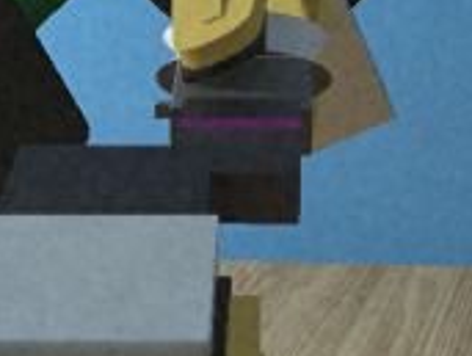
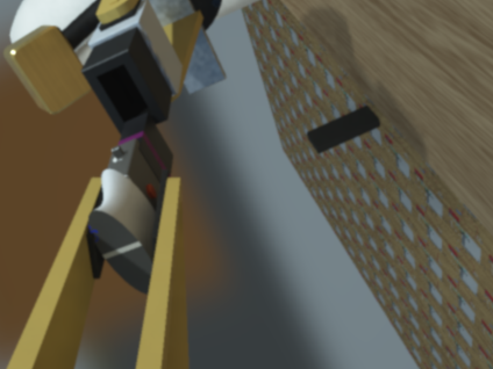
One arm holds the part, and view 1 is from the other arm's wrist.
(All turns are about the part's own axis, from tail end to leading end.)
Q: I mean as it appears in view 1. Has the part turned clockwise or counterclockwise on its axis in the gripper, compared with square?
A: clockwise

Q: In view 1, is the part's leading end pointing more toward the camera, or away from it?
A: toward
